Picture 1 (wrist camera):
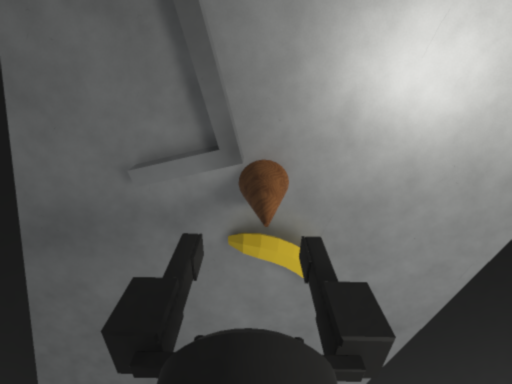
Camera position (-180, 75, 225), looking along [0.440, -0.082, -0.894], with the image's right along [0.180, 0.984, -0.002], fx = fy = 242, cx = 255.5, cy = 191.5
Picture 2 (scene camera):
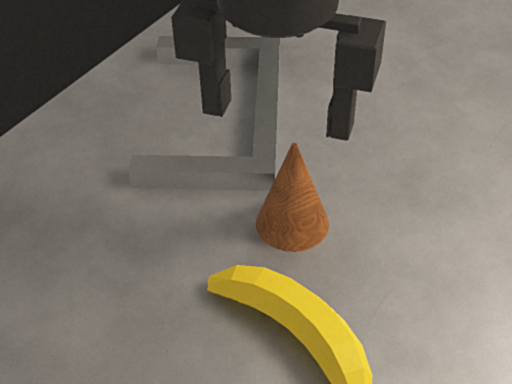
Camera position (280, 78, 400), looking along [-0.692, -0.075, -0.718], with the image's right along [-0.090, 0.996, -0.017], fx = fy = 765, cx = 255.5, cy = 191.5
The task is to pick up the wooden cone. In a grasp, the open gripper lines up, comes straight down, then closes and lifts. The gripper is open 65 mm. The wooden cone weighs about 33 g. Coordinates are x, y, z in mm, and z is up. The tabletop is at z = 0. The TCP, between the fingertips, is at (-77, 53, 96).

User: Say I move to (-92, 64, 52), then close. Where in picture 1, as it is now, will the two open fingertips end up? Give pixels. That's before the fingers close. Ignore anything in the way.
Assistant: (221, 193) and (302, 195)

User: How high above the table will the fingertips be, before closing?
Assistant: 52 mm

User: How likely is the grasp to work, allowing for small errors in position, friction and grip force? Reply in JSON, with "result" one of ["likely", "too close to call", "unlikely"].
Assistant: {"result": "too close to call"}

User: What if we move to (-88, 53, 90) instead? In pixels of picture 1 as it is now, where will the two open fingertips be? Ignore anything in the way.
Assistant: (199, 225) and (296, 227)

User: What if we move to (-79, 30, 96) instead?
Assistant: (168, 246) and (264, 248)

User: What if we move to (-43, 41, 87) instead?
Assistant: (202, 273) and (286, 275)

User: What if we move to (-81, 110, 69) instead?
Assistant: (282, 206) and (369, 209)
